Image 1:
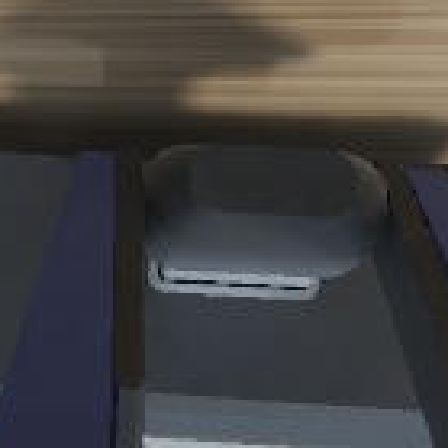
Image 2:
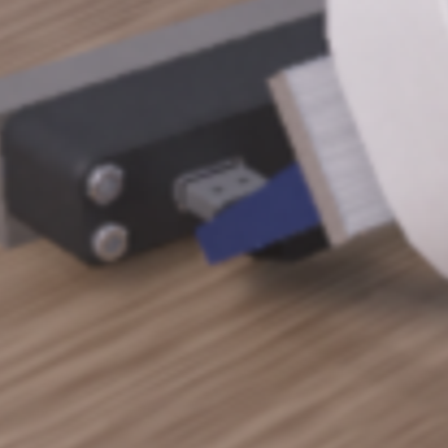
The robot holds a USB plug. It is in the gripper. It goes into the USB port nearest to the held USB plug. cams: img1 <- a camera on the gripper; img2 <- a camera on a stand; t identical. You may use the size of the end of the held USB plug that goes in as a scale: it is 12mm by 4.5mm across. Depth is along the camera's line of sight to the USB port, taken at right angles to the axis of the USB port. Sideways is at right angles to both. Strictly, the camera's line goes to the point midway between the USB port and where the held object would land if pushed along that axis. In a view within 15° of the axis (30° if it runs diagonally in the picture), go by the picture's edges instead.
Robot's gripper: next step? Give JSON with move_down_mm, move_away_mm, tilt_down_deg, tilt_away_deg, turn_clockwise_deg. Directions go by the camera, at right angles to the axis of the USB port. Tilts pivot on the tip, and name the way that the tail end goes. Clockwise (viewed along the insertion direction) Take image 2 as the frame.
{"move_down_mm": 0.0, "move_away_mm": 0.2, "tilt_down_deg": 0, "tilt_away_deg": 0, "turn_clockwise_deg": 0}
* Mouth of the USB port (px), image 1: [233, 257]
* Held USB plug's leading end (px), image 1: [236, 255]
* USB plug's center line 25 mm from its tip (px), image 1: [266, 193]
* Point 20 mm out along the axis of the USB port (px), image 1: [256, 209]
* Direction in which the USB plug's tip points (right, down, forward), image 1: [0.09, 0.31, 0.95]
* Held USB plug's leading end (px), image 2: [213, 186]
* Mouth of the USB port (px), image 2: [210, 184]
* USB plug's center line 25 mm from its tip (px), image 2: [295, 235]
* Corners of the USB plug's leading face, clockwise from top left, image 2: [183, 184], [241, 164], [242, 187], [185, 207]
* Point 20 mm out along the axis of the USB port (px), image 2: [276, 223]
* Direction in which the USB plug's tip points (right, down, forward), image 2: [-0.65, -0.31, 0.69]
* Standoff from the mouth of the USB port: 1 mm
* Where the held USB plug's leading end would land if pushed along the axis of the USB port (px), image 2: [209, 183]
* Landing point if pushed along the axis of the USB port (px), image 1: [235, 258]
